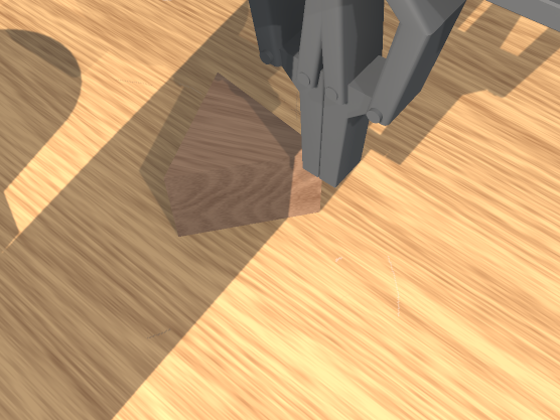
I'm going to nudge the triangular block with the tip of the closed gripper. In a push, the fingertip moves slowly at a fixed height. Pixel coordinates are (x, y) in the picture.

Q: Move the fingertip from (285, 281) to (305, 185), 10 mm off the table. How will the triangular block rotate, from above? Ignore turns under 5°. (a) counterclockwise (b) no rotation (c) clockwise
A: a
